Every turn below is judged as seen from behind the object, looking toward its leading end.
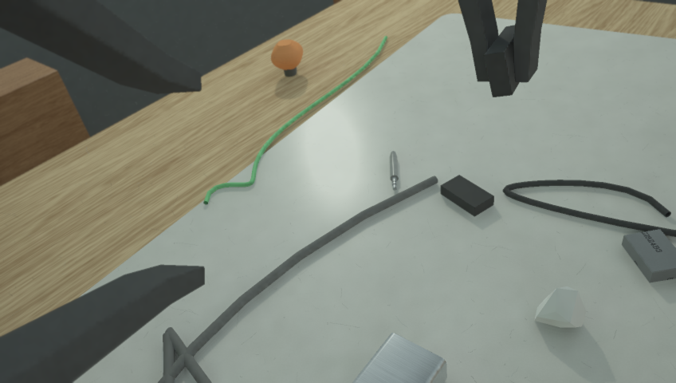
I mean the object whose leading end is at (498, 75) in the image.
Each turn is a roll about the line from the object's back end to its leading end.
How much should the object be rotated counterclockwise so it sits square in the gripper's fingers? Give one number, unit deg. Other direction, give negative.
+8
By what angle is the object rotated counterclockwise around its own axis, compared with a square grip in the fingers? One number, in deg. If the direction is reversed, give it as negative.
-8
